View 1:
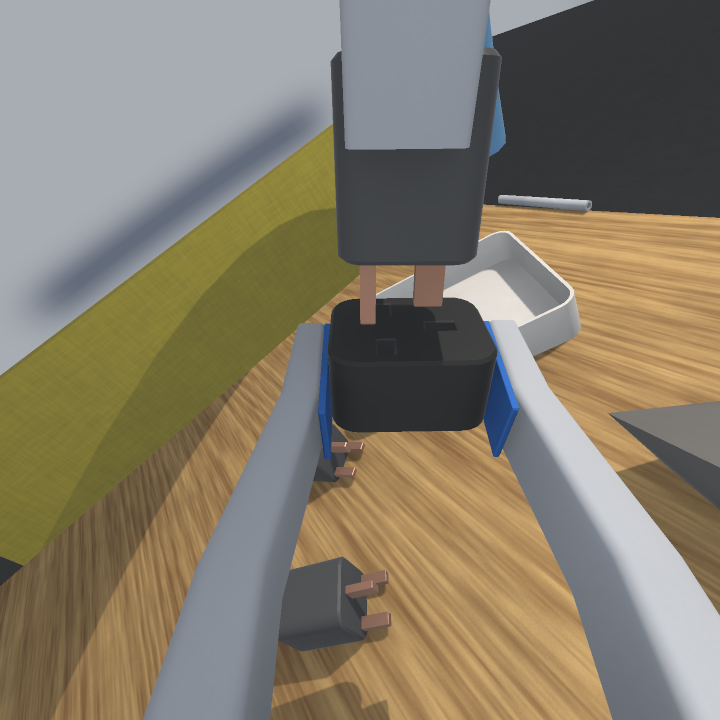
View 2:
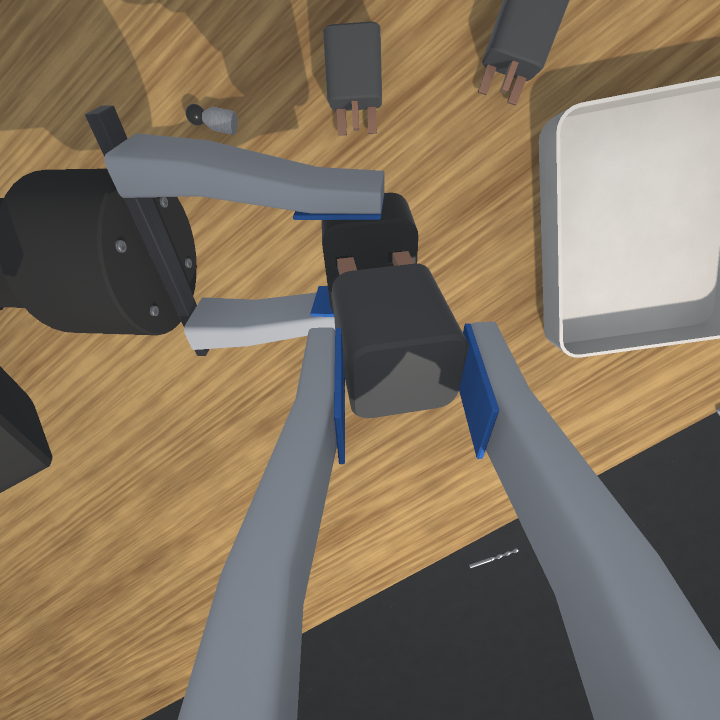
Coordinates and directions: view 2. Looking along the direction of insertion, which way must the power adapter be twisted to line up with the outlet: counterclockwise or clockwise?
counterclockwise

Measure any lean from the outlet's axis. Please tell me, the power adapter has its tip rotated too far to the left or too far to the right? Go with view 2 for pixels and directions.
Too far to the left.

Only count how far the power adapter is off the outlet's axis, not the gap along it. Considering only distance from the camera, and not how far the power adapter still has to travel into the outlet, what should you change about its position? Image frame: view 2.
Move it farther from the camera

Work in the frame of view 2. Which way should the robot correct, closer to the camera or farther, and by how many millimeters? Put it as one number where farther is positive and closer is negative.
+4.7 mm
